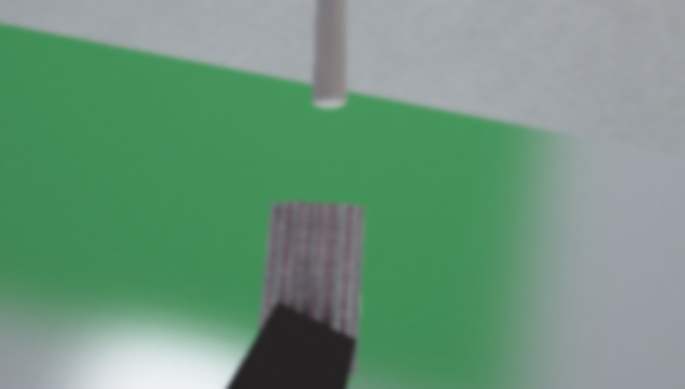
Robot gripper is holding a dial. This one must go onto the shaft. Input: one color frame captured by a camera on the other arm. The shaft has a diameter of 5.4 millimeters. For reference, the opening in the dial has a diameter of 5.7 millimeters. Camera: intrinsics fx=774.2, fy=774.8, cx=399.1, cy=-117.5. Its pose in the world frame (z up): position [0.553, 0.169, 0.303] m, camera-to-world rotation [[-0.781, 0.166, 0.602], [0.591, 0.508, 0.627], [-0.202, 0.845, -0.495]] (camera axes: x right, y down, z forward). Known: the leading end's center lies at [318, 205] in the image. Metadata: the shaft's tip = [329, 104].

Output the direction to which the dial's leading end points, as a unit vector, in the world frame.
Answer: [0.09, -0.16, -0.98]

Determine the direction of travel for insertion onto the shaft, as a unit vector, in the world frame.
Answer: [0.13, -0.19, -0.97]

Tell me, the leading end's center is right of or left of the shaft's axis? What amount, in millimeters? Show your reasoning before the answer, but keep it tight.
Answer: Leading end at [318, 205], shaft at [329, 104]
Gap along the axis ≈ 14.8 mm
Pushed straight on, it lands at [320, 105]
Its miss has a component of 8.7 px left
Scale that way ≈ 6.32 px/mm
Offset = 8.7 / 6.32 = 1.4 mm
So: 1.4 mm left

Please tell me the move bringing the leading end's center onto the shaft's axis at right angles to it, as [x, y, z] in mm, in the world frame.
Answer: [-1.2, 0.6, -0.3]

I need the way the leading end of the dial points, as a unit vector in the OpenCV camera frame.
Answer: [0.04, -0.90, 0.44]

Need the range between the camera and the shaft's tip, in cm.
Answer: 12.8 cm

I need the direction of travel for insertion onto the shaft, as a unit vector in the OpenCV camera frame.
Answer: [-0.02, -0.90, 0.44]

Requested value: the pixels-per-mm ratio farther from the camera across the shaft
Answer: 1.2

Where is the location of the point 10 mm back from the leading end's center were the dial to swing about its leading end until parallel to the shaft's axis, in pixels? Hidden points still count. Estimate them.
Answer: [316, 280]
